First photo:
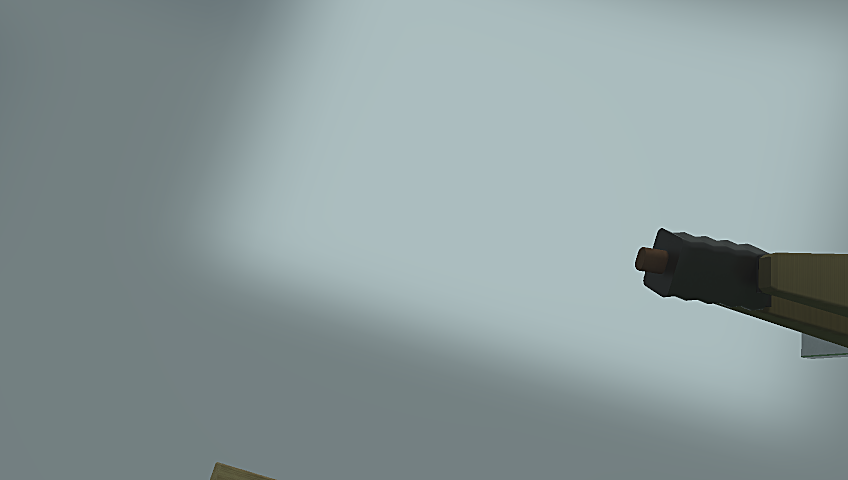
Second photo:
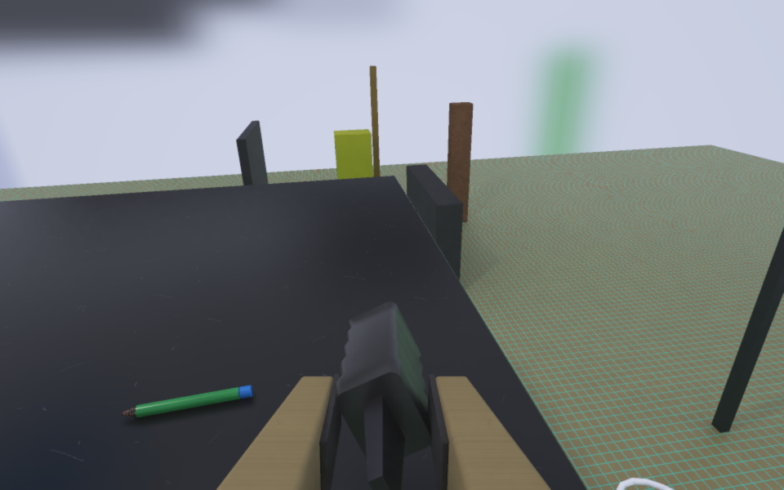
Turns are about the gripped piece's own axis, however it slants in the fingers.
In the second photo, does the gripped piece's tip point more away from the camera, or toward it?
away

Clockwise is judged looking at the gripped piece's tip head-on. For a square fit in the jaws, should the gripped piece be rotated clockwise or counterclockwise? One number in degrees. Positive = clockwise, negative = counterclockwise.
-26

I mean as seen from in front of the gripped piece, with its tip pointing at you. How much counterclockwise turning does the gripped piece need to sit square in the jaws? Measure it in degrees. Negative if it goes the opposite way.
26

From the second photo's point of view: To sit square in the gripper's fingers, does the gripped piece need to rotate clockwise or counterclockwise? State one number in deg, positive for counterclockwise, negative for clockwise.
-26

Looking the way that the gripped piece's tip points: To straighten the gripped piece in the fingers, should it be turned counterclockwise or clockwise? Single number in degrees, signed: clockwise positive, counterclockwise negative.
26
